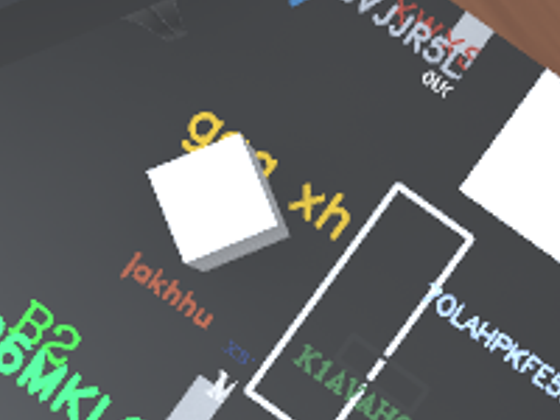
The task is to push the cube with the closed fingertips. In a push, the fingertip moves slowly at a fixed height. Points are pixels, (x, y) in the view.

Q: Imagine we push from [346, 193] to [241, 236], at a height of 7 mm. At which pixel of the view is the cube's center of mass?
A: [221, 204]

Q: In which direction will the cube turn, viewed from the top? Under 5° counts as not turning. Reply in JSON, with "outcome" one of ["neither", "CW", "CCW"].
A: {"outcome": "CW"}
